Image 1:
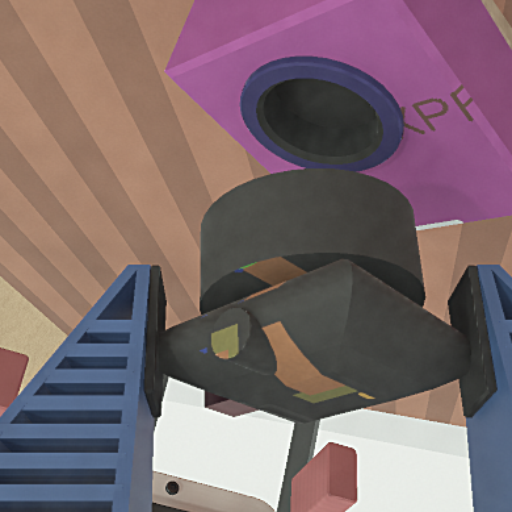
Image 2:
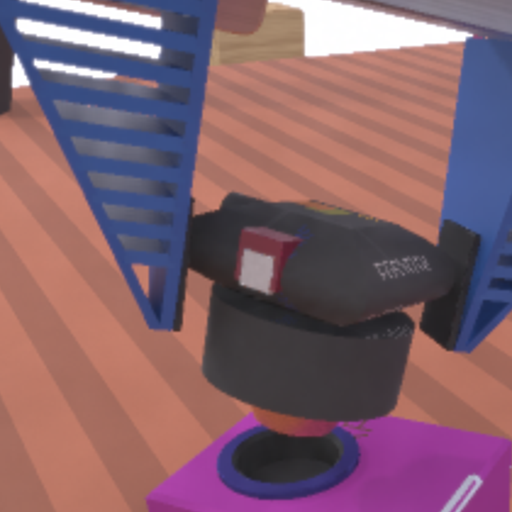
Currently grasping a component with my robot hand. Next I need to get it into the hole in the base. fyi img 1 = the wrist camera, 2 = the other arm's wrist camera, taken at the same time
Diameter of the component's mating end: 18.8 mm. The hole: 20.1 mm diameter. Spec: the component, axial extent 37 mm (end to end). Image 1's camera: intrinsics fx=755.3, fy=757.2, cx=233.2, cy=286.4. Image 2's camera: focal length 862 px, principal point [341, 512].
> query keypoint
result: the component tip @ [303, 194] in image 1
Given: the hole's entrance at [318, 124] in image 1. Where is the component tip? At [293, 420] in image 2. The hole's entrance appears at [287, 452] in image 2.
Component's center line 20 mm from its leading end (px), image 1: [310, 298]
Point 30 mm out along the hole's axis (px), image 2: [268, 306]
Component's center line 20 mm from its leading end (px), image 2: [312, 313]
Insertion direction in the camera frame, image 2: [0.08, 0.82, 0.57]
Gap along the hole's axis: 10.3 mm
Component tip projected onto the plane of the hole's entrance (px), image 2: [299, 467]
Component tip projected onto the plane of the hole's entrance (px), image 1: [318, 147]
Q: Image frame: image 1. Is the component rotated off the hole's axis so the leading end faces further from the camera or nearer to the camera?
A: Further
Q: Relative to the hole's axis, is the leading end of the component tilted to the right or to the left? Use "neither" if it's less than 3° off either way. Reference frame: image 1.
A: Left
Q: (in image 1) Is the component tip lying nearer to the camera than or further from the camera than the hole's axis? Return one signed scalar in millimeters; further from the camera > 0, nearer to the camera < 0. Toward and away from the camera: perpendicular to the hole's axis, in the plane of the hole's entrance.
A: 6.2
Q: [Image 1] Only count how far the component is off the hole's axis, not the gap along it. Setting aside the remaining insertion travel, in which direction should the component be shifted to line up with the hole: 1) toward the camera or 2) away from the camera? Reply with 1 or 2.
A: 1
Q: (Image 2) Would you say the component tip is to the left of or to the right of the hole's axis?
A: Right
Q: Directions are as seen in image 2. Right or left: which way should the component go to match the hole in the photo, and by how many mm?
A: Left, 1.9 mm
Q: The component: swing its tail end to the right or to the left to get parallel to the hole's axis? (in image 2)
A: Left
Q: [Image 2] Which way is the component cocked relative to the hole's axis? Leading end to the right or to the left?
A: Left
